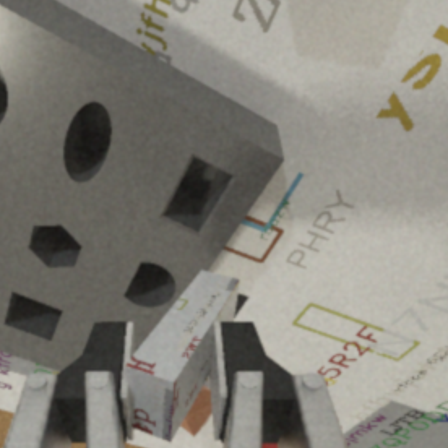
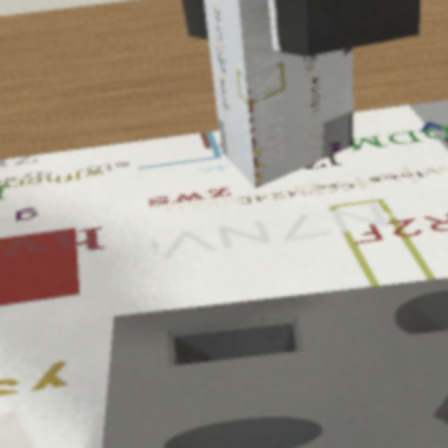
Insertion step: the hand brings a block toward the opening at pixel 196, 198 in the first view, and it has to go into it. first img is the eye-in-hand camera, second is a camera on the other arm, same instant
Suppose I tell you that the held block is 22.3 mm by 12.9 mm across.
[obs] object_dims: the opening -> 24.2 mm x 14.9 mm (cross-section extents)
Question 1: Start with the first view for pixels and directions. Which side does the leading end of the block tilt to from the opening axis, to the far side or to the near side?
far side

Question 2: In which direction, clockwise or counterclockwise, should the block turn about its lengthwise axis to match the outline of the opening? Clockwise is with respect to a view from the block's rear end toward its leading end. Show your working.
Across its leading end, its midline runs from (199, 299) to (235, 308)
Matched to the opening, that would run from (201, 292) to (232, 314)
So it's rolled about 26° counterclockwise
Answer: clockwise

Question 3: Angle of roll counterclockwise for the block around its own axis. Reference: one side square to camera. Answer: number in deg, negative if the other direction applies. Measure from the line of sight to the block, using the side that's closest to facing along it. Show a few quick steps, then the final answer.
Across its leading end, its midline runs from (199, 299) to (235, 308)
Square to the camera, that would run from (201, 293) to (233, 314)
So it's rolled about 22° counterclockwise
Answer: 22

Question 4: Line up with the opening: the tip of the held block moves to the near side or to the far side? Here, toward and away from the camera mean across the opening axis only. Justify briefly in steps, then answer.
The first view: leading end at (217, 303), opening at (196, 198)
The second view: leading end at (287, 149), opening at (233, 340)
Let g be the gap along the axis, d the offset away from the first view's camera, and s the offset to the right in the first view
s ≈ 8.8 mm
In the first view it looks 32.8 mm out along the axis: 0.48 g + 0.88 d - 0.05 s = 32.8
In the second view it looks 35.0 mm out along the axis: 0.91 g + 0.18 d + 0.37 s = 35.0
Solving: g = 30.7 mm, d = 21.0 mm
Answer: near side

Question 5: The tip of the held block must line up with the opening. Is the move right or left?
left

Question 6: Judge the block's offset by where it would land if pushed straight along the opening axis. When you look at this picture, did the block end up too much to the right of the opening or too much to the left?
right

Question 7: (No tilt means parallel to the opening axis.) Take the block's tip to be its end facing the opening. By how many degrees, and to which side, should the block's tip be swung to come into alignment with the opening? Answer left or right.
19 degrees, left
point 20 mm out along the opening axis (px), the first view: (193, 230)
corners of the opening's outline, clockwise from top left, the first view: (193, 157), (233, 177), (198, 234), (162, 217)
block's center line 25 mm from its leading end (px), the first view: (189, 345)
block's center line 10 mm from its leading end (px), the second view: (285, 105)
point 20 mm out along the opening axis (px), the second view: (220, 242)
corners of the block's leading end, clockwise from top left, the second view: (222, 153), (318, 112), (353, 146), (255, 189)
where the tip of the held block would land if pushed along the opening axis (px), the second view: (302, 296)
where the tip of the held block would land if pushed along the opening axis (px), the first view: (218, 250)

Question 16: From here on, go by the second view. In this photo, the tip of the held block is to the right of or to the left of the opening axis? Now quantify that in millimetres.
14.8 mm right

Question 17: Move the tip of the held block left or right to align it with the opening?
left
